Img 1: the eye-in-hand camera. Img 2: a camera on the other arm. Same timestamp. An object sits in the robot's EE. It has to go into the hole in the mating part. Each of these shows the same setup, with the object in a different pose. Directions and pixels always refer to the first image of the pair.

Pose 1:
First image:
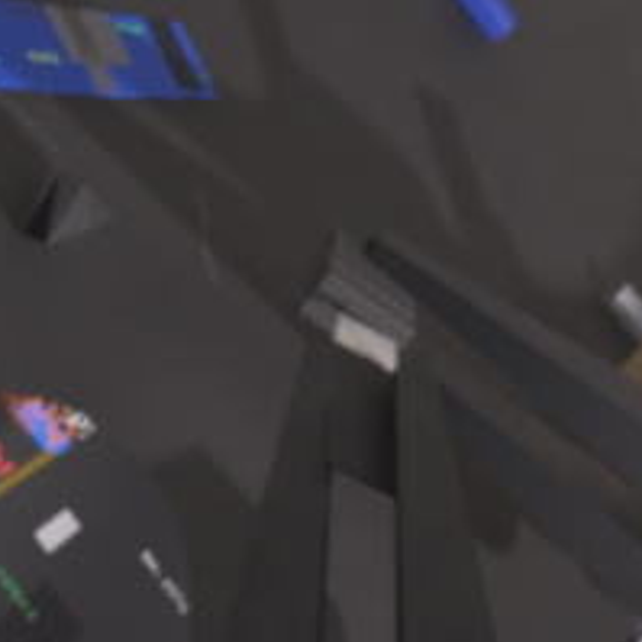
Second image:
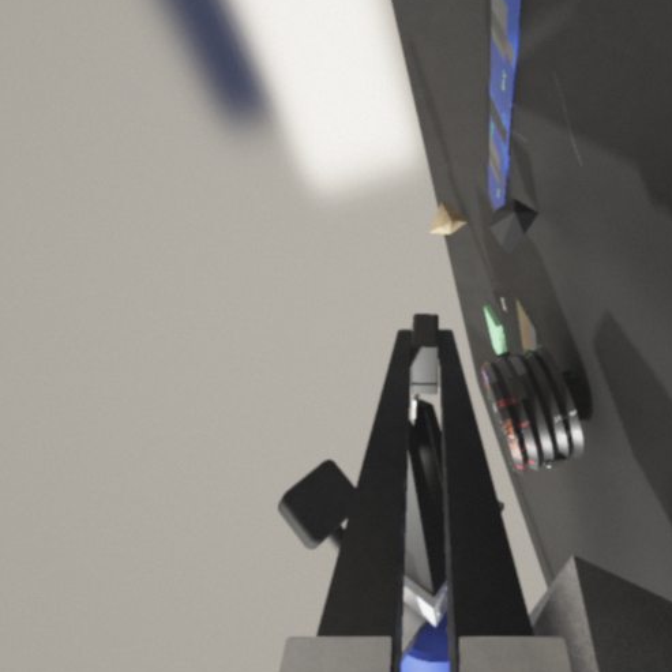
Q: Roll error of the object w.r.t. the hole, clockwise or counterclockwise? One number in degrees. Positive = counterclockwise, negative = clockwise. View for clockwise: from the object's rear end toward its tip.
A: +8
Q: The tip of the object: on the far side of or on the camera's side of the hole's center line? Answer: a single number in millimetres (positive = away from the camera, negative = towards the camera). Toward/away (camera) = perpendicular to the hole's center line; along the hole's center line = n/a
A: -3.0
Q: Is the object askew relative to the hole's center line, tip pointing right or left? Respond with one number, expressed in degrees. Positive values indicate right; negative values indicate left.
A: -1
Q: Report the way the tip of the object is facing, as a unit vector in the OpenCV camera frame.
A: [0.04, -0.42, 0.90]
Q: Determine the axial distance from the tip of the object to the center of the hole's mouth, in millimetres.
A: 8.0 mm

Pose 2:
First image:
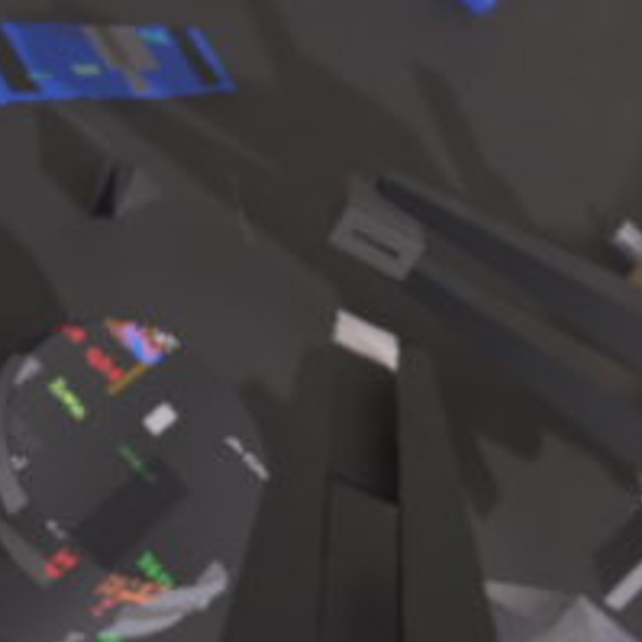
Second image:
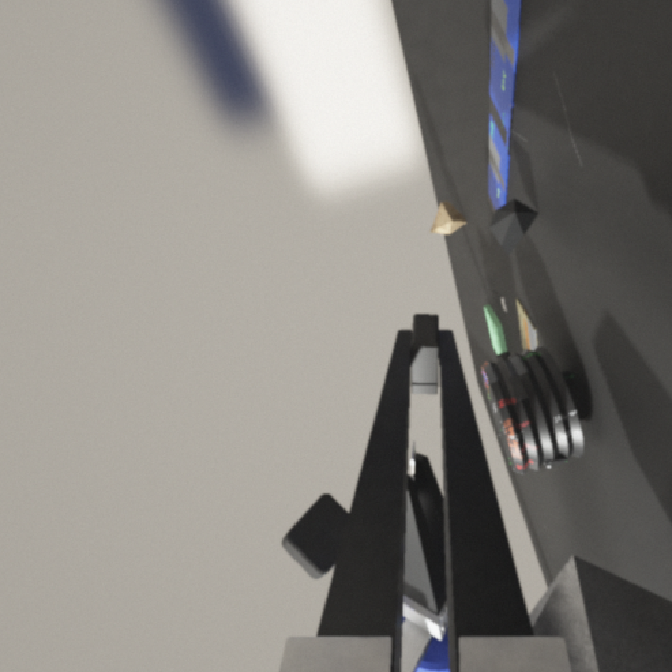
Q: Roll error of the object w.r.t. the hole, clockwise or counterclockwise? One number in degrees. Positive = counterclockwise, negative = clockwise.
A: +2
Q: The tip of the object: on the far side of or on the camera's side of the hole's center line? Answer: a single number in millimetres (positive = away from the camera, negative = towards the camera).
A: -7.5
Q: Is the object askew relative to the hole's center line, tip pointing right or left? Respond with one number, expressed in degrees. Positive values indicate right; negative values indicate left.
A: 0
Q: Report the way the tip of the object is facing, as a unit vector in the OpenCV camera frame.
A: [0.03, -0.47, 0.88]
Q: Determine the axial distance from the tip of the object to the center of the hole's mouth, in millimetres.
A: 51.5 mm
